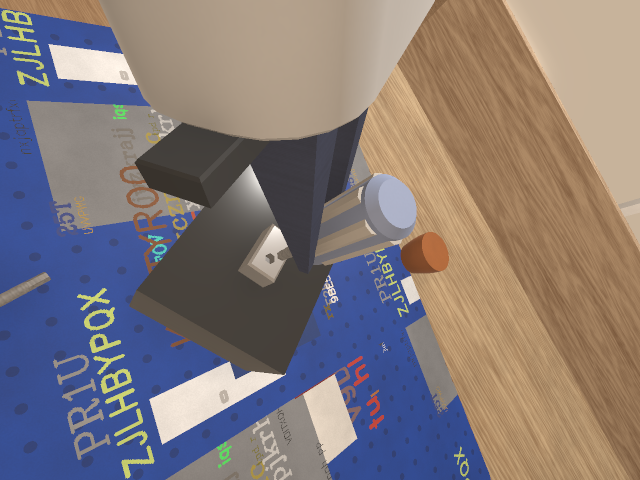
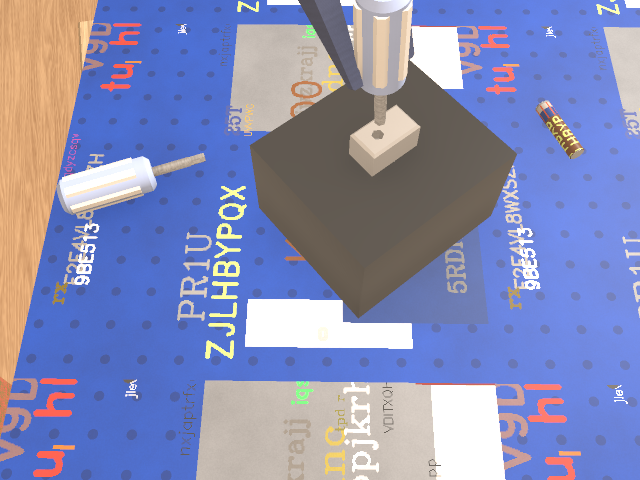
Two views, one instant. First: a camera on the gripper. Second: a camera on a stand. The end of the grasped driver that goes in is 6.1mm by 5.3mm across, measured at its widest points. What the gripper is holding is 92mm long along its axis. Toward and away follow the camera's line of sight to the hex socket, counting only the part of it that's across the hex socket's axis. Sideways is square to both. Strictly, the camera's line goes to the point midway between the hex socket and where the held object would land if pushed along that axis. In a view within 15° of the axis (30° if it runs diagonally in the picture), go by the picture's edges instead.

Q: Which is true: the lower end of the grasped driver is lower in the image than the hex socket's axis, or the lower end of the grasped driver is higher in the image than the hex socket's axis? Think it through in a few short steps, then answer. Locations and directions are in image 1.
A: Tip at (281, 255), hex socket at (270, 258)
Gap along the axis ≈ 13.6 mm
Pushed straight in, it lands at (271, 261)
Its miss has a component of 3.0 px down in the image
Scale that way ≈ 1.65 px/mm
Offset = 3.0 / 1.65 = 1.8 mm
Answer: Lower
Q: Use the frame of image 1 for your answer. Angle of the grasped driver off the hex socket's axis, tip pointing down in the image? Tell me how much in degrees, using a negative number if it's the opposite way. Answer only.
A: -2
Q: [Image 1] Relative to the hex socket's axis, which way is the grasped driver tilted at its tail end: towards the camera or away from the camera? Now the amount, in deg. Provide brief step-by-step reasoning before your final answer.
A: If it were straight, the grasped driver would be seen about 30° from end-on
It's seen about 26° from end-on
Its tail end leans 30 - 26 = 4° towards the camera, so its tip points away from the camera
Answer: Towards, 4°
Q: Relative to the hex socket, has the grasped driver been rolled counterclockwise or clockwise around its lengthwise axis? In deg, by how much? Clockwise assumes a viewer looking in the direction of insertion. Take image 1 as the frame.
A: Counterclockwise, 7°
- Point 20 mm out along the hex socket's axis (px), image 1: (285, 249)
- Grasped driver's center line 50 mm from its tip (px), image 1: (328, 234)
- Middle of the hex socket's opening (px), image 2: (377, 134)
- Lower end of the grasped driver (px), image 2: (379, 121)
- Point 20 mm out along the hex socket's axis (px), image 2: (380, 110)
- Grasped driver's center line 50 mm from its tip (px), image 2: (381, 56)
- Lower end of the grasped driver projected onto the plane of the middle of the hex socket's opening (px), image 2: (378, 137)
